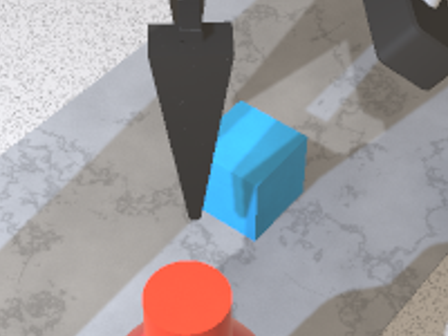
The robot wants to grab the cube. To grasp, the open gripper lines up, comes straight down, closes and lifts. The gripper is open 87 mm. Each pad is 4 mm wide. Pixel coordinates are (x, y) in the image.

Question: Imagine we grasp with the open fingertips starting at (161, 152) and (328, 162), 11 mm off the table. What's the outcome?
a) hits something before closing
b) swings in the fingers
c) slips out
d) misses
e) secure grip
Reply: c
